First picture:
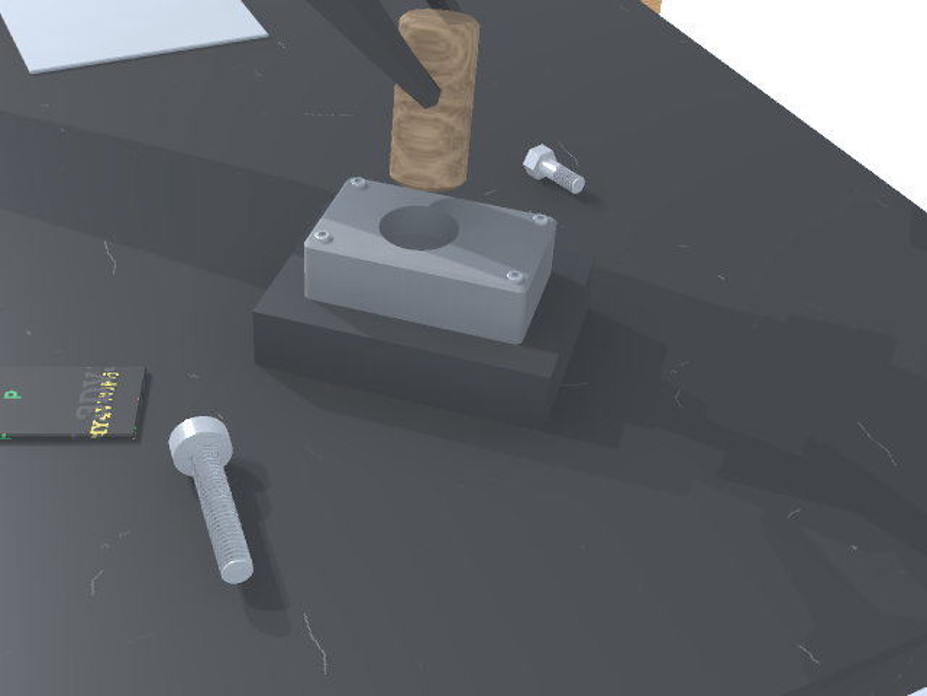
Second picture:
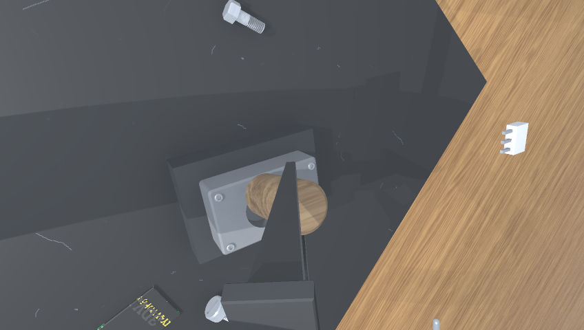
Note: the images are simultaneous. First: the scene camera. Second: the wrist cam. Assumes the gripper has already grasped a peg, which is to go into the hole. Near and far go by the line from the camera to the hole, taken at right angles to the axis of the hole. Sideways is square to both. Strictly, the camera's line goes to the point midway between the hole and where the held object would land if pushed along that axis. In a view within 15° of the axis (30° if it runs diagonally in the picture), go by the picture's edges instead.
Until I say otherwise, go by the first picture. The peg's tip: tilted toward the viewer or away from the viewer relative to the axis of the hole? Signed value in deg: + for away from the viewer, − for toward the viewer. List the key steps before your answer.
If it were straight, the peg would be seen about 58° from end-on
It's seen about 72° from end-on
Its back end leans 72 - 58 = 14° away from the viewer, so its tip points toward the viewer
Answer: -14

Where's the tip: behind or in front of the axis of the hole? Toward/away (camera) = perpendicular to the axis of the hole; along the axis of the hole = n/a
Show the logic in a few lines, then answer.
The first picture: tip at x=427, y=180, hole at x=419, y=227
The second picture: tip at x=265, y=194, hole at x=265, y=208
Let g be the gap along the axis, d the offset away from the first picture's camera, and s the offset to the right in the first picture
s ≈ 2.2 mm
In the first picture it looks 16.6 mm out along the axis: 0.83 g + 0.55 d = 16.6
In the second picture it looks -5.9 mm out along the axis: 0.55 g - 0.8 d + 0.26 s = -5.9
Solving: g = 10.1 mm, d = 15.0 mm
Answer: behind

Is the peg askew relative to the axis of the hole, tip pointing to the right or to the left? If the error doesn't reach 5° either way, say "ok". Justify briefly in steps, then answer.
Tip at x=427, y=180
50 mm back along its center line: x=438, y=39
If it were straight, that would be at x=433, y=51
The difference has a component of 4.4 px to the right
At about 2.99 px/mm, that's 4.4 / 2.99 = 1.5 mm
Its back end leans asin(1.5 / 50) = 2° that way, so its tip points to the left
Answer: ok
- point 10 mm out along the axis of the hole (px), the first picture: x=420, y=203
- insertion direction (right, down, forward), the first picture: [-0.06, 0.78, 0.62]
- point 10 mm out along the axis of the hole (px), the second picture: x=271, y=213
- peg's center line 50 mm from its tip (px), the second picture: x=298, y=205
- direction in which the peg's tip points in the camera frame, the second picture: [-0.41, -0.04, 0.91]
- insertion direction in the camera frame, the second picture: [-0.48, -0.25, 0.84]
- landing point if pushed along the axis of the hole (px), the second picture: x=258, y=189
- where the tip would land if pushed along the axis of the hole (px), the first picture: x=426, y=204
